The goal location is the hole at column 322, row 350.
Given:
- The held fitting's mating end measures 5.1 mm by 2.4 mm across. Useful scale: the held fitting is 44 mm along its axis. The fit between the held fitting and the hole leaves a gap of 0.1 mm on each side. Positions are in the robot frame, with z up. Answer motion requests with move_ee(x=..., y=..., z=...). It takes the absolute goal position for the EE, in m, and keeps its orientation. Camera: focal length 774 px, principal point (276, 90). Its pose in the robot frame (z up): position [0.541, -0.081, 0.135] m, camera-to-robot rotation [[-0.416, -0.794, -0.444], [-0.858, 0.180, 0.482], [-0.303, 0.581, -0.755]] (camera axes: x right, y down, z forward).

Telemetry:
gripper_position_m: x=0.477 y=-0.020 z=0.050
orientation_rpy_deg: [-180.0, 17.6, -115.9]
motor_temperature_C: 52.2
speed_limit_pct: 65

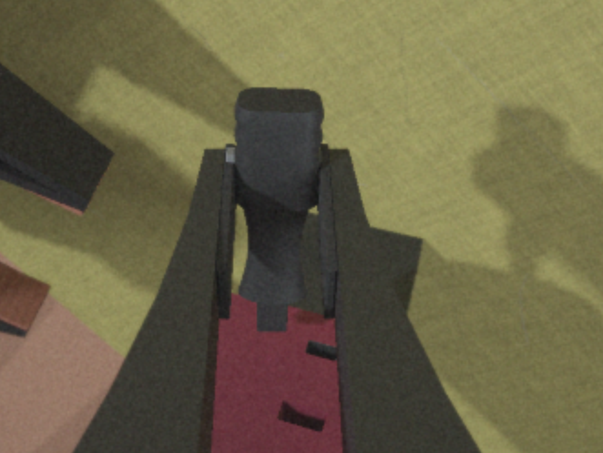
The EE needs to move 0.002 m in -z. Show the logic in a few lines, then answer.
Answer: Now at x=0.477 y=-0.020 z=0.050
Move by x=0.000 y=0.000 z=-0.002
x: 0.477 + 0.000 = 0.477
y: -0.020 + 0.000 = -0.020
z: 0.050 - 0.002 = 0.048
Final answer: move_ee(x=0.477, y=-0.020, z=0.048)

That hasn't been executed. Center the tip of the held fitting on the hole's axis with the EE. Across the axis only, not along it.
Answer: move_ee(x=0.473, y=-0.028, z=0.049)
